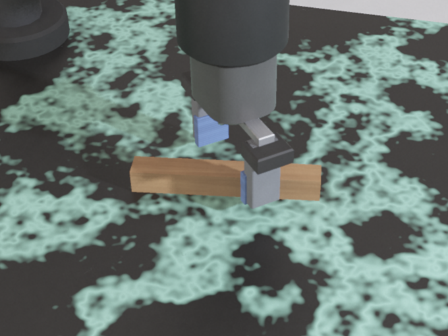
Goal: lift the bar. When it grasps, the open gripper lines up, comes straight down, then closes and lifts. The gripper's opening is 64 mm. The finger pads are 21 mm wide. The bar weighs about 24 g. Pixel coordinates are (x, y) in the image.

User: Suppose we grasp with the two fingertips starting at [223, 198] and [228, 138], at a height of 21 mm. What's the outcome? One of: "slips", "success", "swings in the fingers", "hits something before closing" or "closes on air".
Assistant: closes on air
